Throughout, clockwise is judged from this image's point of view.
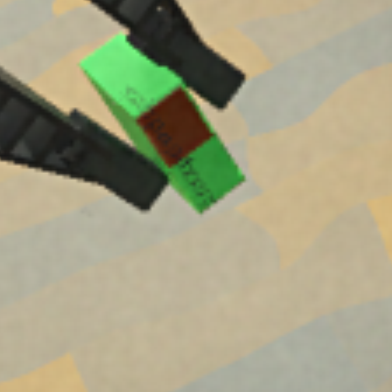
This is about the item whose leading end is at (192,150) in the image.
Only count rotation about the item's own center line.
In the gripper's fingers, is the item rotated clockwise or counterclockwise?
clockwise
